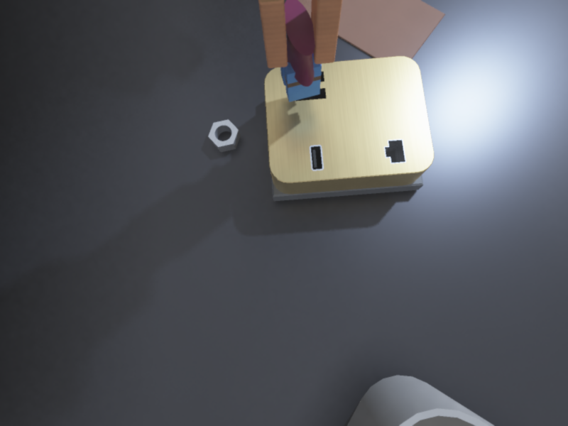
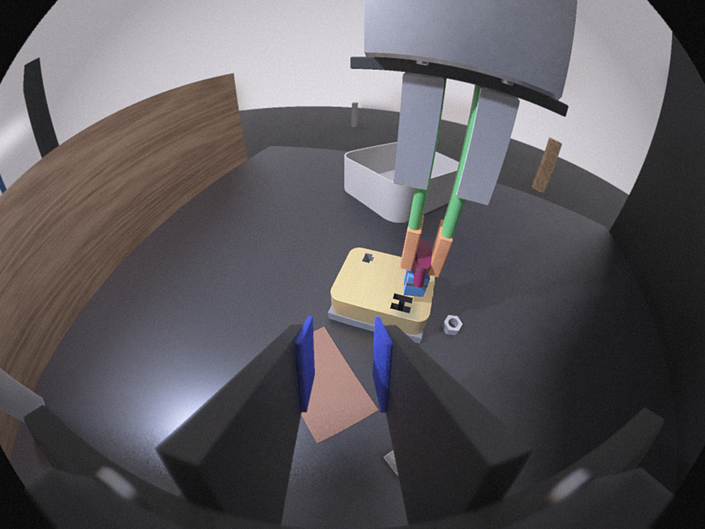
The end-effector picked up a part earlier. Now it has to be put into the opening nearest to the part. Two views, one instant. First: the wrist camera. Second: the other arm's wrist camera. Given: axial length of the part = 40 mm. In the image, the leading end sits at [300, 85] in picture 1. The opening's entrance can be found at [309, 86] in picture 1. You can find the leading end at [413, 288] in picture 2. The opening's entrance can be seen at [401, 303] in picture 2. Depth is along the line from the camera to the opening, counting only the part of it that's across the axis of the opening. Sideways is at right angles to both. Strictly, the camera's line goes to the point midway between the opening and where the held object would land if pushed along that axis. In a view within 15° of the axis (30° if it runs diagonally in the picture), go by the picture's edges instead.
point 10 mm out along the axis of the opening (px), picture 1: [310, 75]
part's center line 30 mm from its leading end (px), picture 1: [299, 43]
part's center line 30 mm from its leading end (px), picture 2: [421, 262]
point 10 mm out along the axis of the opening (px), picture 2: [403, 295]
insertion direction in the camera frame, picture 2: [-0.01, 0.70, 0.72]
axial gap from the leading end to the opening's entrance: 12.8 mm
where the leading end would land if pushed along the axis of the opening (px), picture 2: [410, 298]
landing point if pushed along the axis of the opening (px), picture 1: [300, 98]

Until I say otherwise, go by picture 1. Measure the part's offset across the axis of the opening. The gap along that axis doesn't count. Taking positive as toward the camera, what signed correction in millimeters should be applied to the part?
-7.5 mm

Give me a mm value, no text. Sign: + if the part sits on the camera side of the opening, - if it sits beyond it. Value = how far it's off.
7.5

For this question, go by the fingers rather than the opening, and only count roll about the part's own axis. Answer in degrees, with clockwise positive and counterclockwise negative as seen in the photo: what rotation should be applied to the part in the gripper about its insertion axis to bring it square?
+10.6°

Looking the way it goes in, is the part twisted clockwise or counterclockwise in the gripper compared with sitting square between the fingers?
It's twisted counterclockwise in the gripper.

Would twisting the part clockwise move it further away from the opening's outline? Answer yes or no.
No

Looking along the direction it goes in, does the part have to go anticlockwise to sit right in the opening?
No

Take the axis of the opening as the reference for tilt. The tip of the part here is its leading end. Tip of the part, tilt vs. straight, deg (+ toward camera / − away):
2.1°

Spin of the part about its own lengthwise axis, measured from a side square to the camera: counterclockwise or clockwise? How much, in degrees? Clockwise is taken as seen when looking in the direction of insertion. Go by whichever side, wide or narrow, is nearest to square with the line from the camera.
counterclockwise, 14.2°

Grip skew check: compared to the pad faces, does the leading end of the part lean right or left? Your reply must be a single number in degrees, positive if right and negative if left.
0.5

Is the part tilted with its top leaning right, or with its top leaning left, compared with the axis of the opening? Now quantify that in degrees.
left, 0.7°

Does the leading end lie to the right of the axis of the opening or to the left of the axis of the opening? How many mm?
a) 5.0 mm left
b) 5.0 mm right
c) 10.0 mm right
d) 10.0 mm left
a

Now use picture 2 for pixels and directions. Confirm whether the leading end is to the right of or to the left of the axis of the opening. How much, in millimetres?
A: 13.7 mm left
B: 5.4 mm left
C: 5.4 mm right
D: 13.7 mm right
C

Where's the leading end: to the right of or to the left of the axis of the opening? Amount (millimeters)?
right, 5.4 mm

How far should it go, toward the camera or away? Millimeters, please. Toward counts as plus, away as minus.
+7.3 mm
